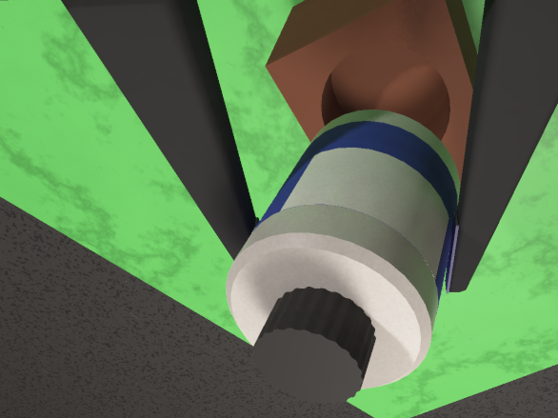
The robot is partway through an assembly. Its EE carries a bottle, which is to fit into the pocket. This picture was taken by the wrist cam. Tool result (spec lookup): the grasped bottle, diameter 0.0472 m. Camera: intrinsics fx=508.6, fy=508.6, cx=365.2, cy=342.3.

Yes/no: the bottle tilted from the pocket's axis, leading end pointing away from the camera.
yes

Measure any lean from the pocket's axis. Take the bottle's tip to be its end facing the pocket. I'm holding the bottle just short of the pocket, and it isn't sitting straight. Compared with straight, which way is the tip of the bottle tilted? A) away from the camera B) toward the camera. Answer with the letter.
A

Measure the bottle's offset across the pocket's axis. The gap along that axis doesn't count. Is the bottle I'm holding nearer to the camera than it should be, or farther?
It's nearer than it should be.

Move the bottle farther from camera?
Yes

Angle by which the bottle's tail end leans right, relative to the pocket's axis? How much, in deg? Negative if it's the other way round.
-8

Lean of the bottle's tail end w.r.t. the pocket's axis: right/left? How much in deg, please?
left, 8 deg

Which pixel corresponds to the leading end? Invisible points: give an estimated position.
[380, 187]

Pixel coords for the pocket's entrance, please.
[385, 113]

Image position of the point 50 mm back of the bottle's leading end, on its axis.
[335, 300]

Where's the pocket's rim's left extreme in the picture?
[321, 104]

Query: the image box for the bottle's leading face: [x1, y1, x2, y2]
[311, 114, 453, 246]

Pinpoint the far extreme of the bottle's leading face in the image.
[371, 244]

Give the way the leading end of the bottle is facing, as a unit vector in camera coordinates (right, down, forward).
[0.23, -0.72, 0.65]

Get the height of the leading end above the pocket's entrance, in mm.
56.2 mm

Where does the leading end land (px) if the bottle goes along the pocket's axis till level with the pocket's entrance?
[393, 92]
